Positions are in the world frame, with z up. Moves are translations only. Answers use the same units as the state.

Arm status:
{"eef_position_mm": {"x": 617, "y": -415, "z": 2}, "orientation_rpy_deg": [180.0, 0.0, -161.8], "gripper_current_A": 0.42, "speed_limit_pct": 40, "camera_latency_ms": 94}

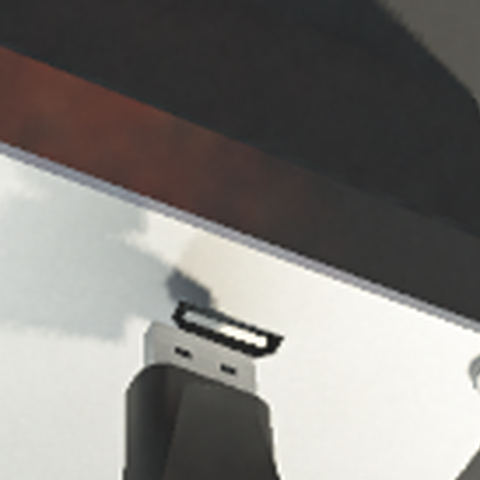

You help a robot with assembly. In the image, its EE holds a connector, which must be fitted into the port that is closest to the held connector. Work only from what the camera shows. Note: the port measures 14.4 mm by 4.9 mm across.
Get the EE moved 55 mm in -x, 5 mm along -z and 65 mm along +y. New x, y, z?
{"x": 562, "y": -350, "z": -3}

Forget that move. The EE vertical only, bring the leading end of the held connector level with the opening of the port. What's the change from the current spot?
{"x": 0, "y": 0, "z": -6}

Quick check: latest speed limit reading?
40%
